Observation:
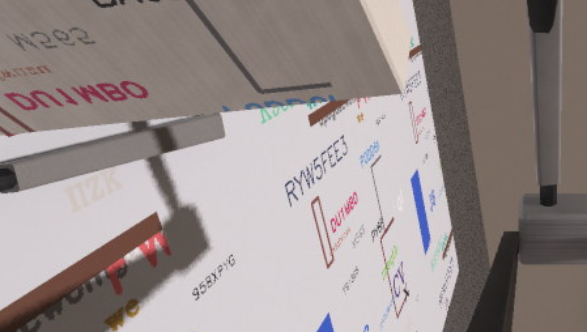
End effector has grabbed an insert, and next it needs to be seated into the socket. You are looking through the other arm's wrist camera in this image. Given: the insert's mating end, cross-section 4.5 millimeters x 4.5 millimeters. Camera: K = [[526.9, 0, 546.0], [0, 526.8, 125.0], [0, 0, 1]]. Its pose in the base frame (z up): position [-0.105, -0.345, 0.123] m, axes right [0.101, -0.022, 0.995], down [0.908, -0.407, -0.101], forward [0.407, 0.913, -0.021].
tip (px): (548,201)
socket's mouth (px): (548,201)
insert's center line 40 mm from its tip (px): (545,67)
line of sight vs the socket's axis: 61°
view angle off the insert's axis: 59°
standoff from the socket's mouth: 0 mm
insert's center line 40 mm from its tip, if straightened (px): (548,66)
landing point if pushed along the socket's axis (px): (548,202)

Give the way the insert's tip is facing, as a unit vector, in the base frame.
[1.00, -0.02, -0.08]

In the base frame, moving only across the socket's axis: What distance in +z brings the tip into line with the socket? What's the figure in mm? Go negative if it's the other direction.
0

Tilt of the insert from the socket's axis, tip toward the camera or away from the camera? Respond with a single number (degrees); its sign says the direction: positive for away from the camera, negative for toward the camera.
2

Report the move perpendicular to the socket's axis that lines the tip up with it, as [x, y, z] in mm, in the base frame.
[0.0, 0.1, 0.0]
